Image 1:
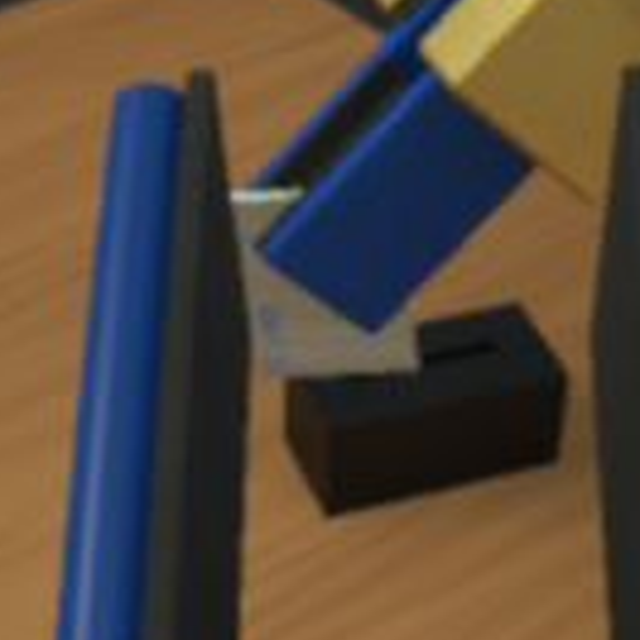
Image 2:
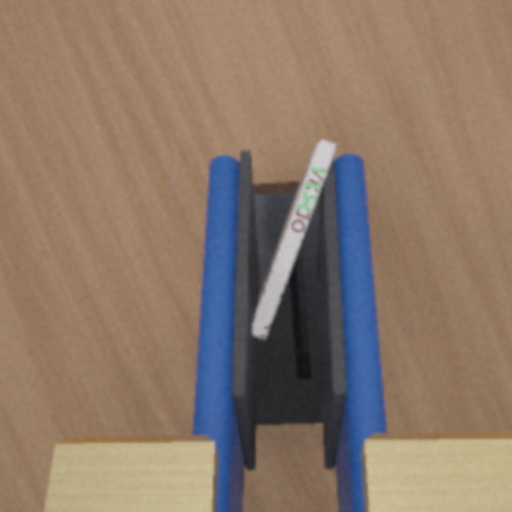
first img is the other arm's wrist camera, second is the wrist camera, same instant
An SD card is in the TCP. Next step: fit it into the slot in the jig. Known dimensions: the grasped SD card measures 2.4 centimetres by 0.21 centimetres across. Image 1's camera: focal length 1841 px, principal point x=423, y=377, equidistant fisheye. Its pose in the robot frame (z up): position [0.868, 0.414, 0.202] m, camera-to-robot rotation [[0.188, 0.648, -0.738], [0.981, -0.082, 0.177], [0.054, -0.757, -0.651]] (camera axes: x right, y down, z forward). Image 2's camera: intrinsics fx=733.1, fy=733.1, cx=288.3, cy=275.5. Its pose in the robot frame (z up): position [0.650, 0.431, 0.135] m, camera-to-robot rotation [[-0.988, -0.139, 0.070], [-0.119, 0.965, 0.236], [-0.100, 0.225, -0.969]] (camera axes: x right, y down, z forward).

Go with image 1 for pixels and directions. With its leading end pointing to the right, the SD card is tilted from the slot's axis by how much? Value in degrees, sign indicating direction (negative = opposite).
8
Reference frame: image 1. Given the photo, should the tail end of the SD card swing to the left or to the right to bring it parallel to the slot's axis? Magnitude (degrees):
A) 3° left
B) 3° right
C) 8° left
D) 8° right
D
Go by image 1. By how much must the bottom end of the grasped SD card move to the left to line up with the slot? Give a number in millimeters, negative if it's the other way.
-13
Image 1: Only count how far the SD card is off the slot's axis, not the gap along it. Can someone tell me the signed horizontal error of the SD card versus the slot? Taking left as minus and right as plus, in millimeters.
-13 mm
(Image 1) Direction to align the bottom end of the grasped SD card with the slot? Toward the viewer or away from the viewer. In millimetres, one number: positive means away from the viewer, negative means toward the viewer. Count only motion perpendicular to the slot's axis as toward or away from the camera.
6
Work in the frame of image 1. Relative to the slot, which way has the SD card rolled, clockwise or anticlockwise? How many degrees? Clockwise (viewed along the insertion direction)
Clockwise, 24°
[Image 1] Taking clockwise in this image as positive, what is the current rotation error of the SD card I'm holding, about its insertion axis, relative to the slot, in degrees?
+24°
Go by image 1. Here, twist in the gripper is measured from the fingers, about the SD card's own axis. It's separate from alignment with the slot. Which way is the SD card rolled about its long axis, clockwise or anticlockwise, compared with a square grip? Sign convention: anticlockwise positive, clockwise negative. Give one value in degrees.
-21
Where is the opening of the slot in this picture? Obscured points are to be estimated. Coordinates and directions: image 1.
x=424, y=360
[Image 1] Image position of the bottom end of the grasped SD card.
x=338, y=370
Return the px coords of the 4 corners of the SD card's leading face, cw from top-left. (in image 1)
x=261, y=370, x=418, y=362, x=417, y=370, x=259, y=378
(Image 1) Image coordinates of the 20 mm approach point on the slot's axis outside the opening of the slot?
x=431, y=258
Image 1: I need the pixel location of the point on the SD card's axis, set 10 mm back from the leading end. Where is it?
x=330, y=317
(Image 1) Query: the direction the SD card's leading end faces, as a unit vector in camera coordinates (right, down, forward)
[0.09, 0.79, 0.60]
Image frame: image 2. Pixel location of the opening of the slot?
x=299, y=310
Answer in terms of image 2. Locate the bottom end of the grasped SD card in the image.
x=290, y=228
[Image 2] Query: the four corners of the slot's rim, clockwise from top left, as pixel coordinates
x=285, y=238, x=301, y=237, x=311, y=379, x=297, y=380
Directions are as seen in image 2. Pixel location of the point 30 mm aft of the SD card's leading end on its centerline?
x=291, y=239
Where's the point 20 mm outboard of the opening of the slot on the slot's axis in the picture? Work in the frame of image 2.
x=286, y=349
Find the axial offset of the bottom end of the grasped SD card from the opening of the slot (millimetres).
2 mm
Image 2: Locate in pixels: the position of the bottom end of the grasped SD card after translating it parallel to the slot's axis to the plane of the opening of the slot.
x=291, y=226
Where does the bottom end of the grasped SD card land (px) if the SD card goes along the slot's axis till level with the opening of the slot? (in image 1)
x=338, y=380
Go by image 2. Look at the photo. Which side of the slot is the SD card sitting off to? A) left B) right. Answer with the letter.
A
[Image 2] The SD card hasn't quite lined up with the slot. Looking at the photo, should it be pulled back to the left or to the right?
It should be pulled back to the right.
